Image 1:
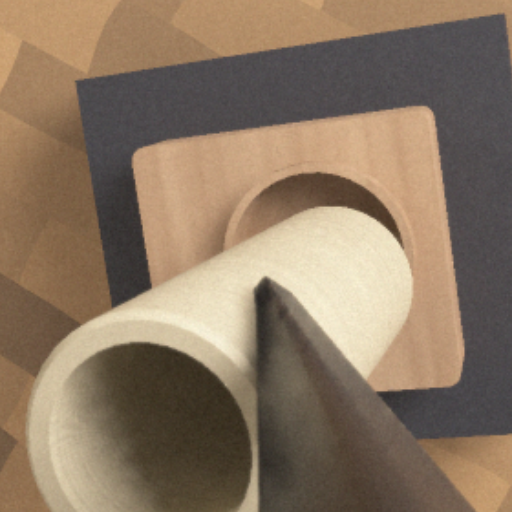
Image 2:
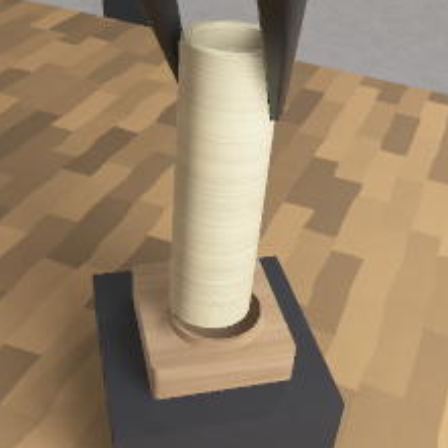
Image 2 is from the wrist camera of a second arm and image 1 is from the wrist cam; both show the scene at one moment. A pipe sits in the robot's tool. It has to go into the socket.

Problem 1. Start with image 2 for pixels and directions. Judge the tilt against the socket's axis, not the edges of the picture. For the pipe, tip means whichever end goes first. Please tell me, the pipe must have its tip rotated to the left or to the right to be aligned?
To the right.
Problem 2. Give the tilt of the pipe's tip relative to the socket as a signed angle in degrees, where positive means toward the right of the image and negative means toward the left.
-2°
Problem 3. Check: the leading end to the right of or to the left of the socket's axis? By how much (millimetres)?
3.9 mm left
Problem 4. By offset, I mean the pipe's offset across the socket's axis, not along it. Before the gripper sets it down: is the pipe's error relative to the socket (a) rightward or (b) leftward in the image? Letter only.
b
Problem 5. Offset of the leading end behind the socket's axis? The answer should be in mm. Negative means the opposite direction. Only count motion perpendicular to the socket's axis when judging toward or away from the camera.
-6.0
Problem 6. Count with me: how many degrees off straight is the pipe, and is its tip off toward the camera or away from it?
3 degrees, toward the camera.
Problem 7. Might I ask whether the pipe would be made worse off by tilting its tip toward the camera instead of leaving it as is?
Yes
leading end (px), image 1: [332, 285]
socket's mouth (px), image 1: [316, 258]
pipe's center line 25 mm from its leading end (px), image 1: [309, 305]
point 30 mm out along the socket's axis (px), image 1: [294, 284]
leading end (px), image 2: [209, 301]
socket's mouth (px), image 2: [217, 307]
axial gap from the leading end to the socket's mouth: 9.2 mm
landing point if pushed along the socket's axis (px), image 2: [208, 315]
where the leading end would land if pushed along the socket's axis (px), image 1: [338, 277]
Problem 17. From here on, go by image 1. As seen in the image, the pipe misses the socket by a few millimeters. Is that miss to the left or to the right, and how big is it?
To the right, 5.6 mm
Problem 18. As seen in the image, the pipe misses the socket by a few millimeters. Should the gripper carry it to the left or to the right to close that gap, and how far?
To the left, 5.6 mm
